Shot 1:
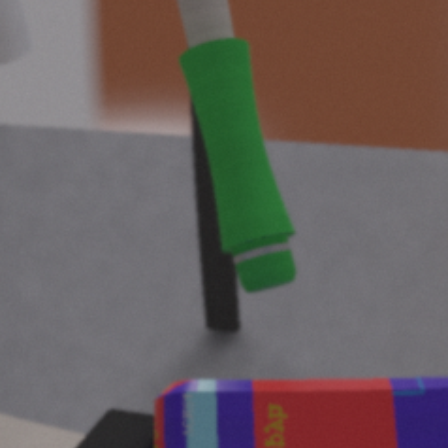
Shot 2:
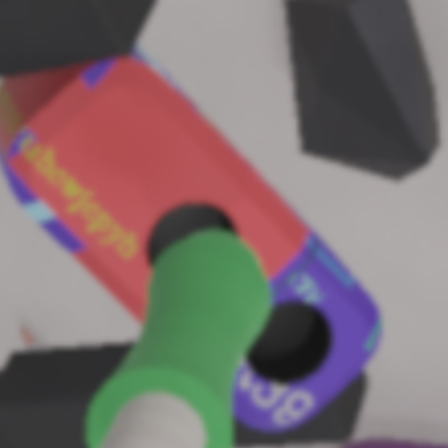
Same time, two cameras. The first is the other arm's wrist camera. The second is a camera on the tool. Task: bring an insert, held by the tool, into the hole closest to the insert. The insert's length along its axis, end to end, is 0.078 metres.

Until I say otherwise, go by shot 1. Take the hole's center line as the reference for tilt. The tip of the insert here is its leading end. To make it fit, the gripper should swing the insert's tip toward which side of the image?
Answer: Left
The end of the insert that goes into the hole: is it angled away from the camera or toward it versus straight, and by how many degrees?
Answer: Away from the camera, 17°
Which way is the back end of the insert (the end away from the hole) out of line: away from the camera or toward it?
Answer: Toward it
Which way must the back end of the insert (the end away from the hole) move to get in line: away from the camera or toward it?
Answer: Away from the camera
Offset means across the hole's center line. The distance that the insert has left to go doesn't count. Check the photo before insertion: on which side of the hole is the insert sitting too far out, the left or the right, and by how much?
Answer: The left, 3.8 mm
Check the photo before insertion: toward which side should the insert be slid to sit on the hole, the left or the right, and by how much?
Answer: The right, 3.8 mm
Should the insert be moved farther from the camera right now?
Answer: No
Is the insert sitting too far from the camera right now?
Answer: Yes
